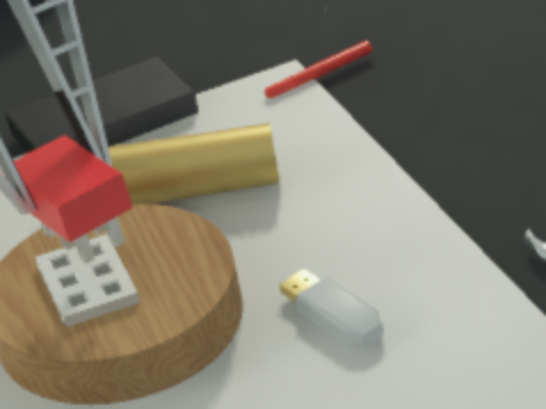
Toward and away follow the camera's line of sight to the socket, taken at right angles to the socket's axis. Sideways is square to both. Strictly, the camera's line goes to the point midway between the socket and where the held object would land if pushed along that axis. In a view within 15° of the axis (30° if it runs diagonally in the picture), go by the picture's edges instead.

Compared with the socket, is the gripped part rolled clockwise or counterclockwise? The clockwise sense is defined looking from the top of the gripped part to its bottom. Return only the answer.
Counterclockwise
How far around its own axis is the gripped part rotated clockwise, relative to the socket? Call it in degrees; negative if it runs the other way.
-17
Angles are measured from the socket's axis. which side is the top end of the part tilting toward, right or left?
left
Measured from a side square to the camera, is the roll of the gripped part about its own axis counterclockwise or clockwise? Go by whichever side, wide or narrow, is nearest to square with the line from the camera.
Counterclockwise
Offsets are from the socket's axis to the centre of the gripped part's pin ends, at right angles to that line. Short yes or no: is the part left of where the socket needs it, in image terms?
No
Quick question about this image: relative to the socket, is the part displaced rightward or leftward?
It's displaced rightward.
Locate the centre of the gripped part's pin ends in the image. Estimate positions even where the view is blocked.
[84, 237]
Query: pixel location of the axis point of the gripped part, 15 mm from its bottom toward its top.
[73, 204]
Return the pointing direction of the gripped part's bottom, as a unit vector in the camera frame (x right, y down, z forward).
[0.05, 0.79, 0.61]
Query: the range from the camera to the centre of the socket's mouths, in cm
67.5 cm
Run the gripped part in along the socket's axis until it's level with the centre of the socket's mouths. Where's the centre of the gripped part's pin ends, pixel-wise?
[95, 276]
